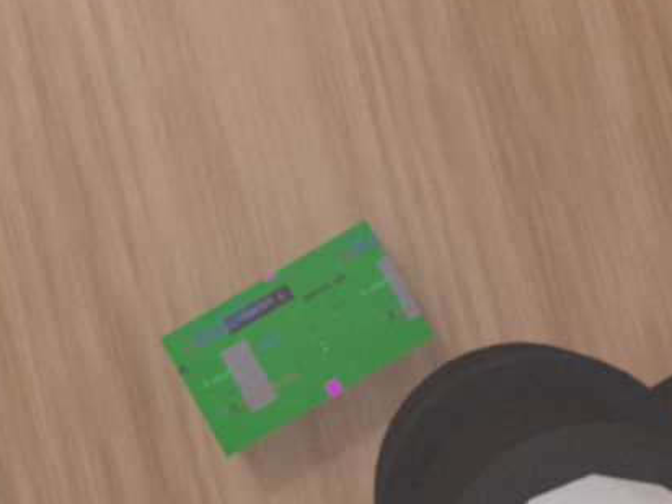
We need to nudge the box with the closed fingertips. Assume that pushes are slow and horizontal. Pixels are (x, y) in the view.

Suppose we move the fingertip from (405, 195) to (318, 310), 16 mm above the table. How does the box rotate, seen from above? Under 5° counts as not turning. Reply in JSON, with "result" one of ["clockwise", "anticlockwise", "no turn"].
{"result": "no turn"}
